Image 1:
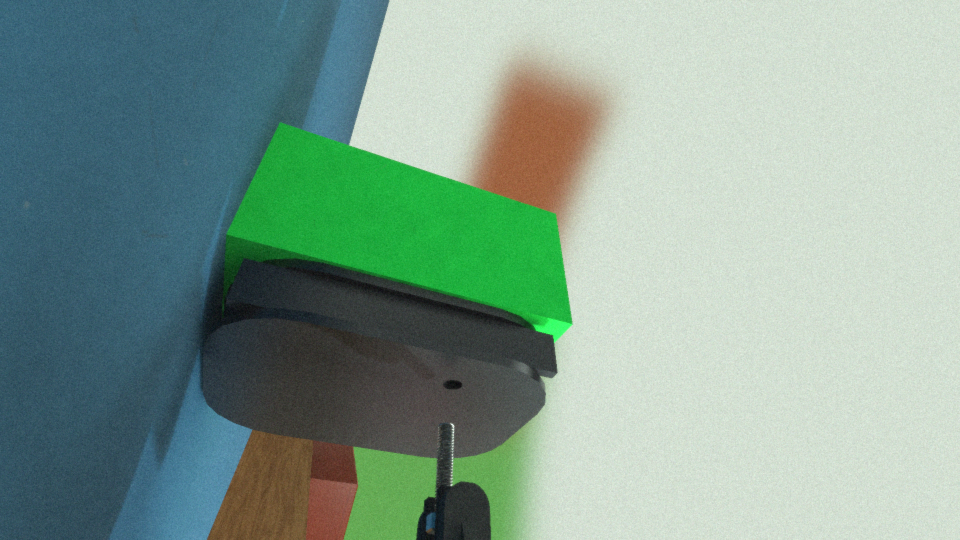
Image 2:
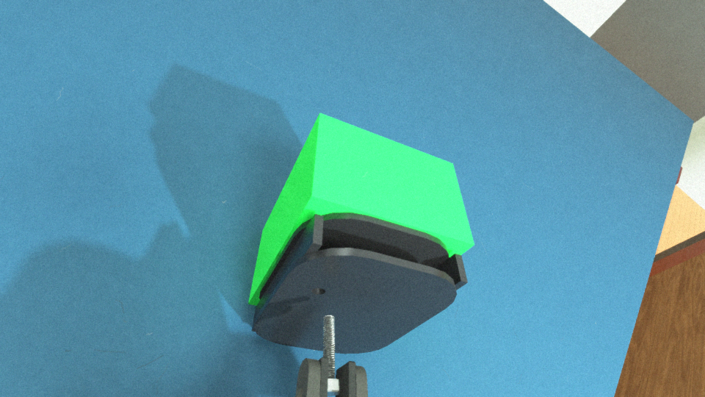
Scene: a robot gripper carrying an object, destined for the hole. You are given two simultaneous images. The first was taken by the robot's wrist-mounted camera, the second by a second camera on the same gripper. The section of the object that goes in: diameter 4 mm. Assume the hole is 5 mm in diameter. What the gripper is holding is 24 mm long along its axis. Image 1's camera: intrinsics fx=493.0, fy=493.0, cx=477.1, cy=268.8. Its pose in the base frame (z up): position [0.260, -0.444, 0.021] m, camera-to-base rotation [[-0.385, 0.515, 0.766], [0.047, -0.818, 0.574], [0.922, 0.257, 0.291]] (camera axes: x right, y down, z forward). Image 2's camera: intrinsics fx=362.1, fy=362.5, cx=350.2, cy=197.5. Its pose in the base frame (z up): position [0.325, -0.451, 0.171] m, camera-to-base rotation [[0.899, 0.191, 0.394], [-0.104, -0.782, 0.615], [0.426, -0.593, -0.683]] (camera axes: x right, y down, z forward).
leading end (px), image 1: [446, 425]
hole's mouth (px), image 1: [452, 384]
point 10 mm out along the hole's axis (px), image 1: [451, 423]
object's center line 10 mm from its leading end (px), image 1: [444, 467]
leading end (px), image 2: [328, 317]
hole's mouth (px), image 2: [318, 291]
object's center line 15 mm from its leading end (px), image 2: [328, 363]
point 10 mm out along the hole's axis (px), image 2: [316, 318]
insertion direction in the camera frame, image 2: [0.00, -0.75, 0.66]
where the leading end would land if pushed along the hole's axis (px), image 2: [329, 293]
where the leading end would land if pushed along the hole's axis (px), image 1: [447, 392]

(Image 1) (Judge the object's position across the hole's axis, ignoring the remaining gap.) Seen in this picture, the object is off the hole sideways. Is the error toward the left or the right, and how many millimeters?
Toward the left, 1.2 mm

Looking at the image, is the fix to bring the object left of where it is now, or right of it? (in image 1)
The fix is to bring it right.

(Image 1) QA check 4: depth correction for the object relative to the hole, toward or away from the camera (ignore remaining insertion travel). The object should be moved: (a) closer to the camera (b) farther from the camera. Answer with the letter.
a

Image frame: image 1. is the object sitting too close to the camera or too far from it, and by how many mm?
too far from the camera, 4.1 mm

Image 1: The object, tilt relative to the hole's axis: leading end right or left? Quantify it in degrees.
0 degrees

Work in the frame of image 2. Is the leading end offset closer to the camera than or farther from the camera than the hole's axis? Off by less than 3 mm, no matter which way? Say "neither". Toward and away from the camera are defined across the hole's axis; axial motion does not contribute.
neither

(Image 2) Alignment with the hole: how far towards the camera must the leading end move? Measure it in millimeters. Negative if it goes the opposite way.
1.3
